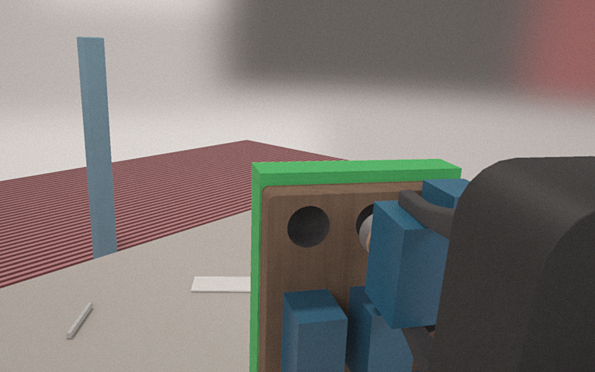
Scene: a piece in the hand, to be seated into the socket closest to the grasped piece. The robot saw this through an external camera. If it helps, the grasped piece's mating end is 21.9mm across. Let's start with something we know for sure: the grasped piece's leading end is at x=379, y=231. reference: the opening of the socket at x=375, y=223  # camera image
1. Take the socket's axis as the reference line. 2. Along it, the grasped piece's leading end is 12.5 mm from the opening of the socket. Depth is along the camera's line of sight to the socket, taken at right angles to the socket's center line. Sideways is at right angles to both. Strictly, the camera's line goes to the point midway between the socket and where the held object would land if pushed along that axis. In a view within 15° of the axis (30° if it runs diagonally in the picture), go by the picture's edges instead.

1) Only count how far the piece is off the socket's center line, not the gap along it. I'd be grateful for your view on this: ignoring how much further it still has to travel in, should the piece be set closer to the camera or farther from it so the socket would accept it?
farther
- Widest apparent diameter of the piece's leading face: 42 px
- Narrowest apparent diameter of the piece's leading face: 35 px
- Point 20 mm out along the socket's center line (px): x=391, y=237
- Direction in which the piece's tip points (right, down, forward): [-0.25, -0.33, 0.91]
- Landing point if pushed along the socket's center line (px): x=369, y=222
